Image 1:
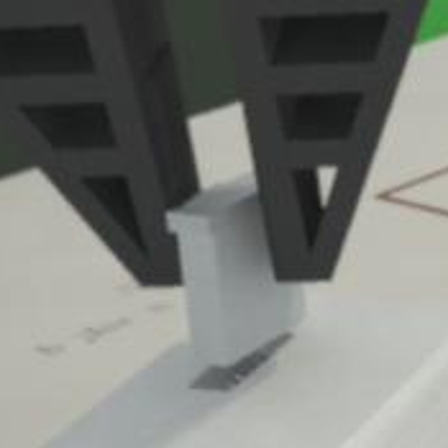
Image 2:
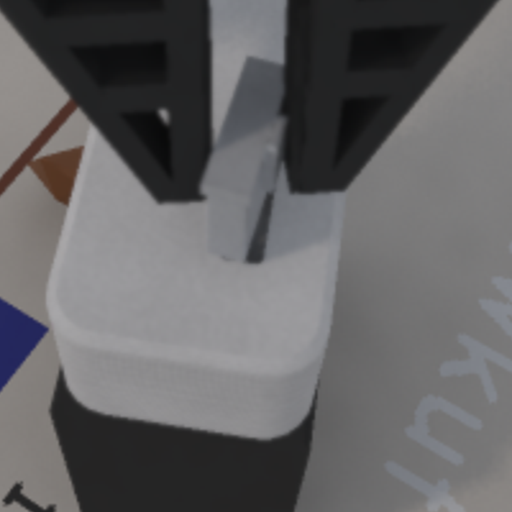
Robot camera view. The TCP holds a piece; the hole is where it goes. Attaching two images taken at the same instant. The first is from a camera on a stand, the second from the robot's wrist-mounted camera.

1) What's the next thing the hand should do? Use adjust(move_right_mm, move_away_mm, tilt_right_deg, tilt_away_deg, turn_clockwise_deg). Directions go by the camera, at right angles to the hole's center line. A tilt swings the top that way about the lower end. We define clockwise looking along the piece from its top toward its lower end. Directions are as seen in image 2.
adjust(0.8, 1.1, 0, 1, -7)
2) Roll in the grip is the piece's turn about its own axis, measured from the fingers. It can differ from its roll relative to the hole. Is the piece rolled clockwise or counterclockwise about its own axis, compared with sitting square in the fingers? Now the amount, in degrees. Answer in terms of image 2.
clockwise, 21.8°
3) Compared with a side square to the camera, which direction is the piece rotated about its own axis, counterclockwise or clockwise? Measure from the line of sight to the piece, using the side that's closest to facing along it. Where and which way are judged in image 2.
clockwise
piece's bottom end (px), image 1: (251, 341)
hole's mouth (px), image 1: (242, 360)
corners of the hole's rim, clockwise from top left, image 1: (184, 388), (253, 330), (297, 333), (229, 391)
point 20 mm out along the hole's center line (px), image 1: (219, 179)
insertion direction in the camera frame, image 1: [0.06, 0.95, 0.32]
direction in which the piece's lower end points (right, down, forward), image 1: [0.05, 0.95, 0.30]
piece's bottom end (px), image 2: (243, 202)
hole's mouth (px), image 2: (250, 203)
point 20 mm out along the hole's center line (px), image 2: (258, 103)
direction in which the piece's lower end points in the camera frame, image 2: [-0.02, 0.51, 0.86]
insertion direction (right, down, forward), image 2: [-0.02, 0.53, 0.85]
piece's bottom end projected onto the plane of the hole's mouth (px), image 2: (242, 210)
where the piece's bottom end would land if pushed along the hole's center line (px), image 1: (253, 356)
